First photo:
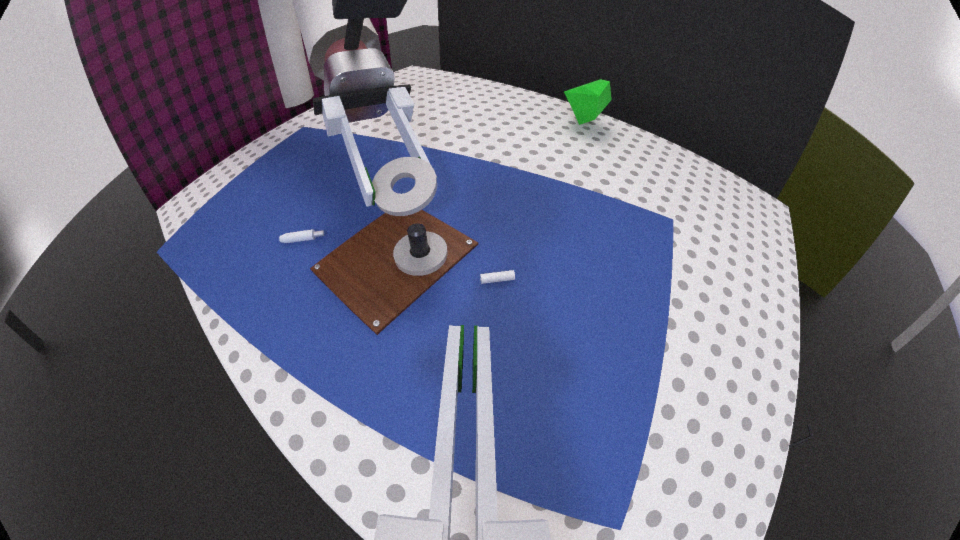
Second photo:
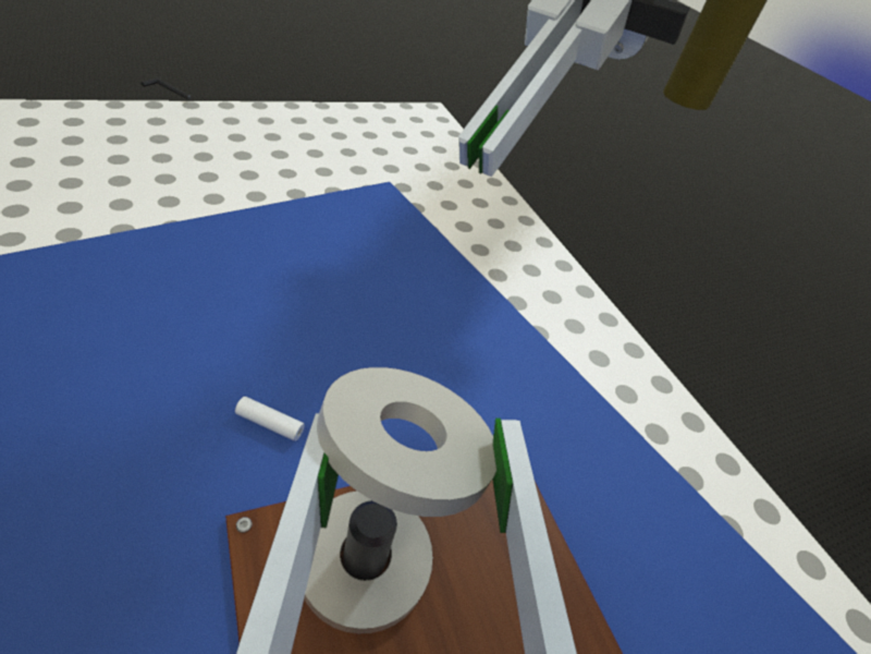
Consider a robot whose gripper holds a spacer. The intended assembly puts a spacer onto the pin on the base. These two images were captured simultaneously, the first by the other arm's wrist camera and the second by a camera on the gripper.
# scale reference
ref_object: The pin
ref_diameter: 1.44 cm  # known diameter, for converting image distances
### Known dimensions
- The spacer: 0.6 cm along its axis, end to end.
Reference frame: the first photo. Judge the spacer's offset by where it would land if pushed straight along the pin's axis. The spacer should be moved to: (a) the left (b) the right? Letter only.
b
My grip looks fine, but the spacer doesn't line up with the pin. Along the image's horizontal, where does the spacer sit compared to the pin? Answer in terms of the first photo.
To the left of it.
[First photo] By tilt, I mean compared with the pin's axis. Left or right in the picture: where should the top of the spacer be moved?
Right
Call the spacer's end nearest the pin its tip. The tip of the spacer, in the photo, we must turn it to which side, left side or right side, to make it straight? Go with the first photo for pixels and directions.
left
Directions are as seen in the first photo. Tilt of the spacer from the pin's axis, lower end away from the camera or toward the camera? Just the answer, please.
Away
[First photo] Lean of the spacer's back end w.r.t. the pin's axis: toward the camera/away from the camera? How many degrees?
Toward, 19°
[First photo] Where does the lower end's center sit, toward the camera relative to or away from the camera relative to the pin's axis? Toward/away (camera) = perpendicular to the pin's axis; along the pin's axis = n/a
Toward
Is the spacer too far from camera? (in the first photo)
No
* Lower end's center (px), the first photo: (404, 187)
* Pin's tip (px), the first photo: (416, 228)
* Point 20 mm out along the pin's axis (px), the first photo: (412, 208)
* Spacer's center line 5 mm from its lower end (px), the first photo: (403, 183)
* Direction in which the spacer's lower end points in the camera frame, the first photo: [0.03, 0.34, 0.94]
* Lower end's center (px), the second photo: (405, 442)
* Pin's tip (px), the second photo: (373, 520)
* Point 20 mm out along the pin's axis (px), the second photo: (381, 487)
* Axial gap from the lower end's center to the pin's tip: 40.9 mm
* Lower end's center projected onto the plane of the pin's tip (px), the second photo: (385, 516)
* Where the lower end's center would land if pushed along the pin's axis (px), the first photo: (412, 230)
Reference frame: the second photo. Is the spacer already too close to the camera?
No
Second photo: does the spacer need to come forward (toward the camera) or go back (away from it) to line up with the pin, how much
forward, 2.1 mm
